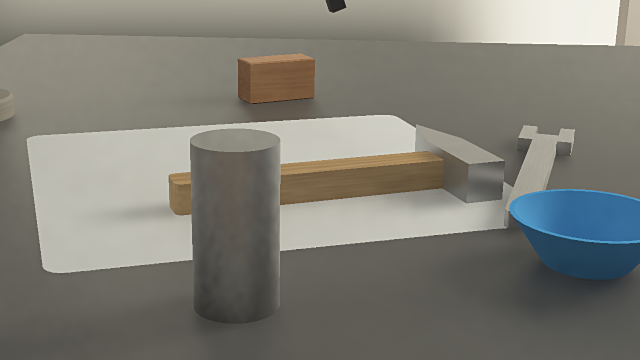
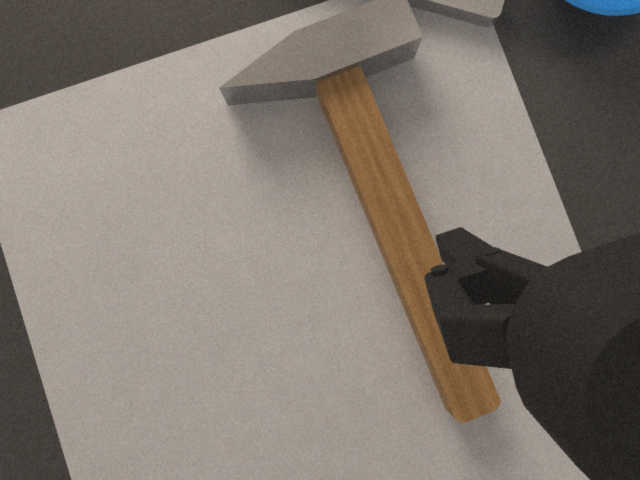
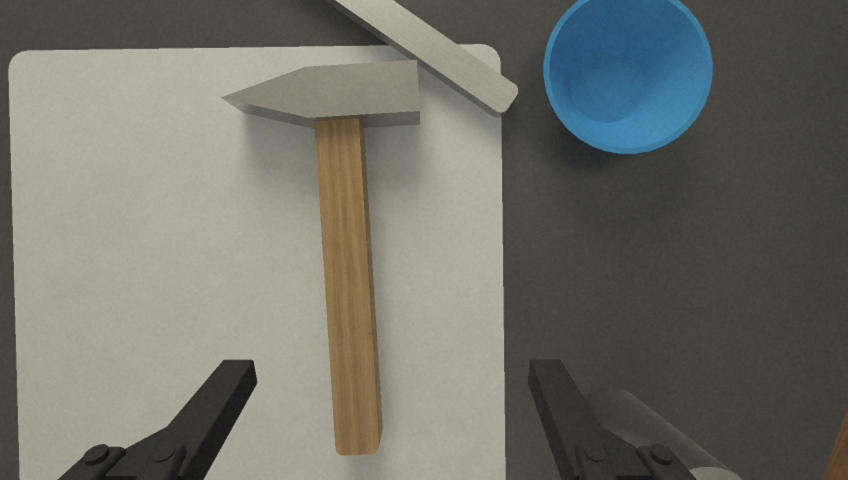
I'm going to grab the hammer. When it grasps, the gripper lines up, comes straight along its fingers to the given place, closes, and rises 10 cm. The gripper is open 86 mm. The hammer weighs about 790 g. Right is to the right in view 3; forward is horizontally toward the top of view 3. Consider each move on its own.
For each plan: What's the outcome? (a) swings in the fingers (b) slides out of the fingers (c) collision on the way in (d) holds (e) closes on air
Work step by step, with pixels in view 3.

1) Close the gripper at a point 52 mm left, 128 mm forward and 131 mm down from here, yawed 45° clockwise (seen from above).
Open fingertips: (277, 51) and (373, 148)
Their height above the table: 21 mm
Way in: clear.
The fingers overlap it by 12 mm from their tips.
They meet a corner or a slope.
That's too steep for friction to hold.
Answer: b

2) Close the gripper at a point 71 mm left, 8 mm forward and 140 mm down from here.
Open fingertips: (235, 288) and (366, 287)
Their height above the table: 13 mm
Way in: a finger hits the hammer at (370, 303).
Answer: c
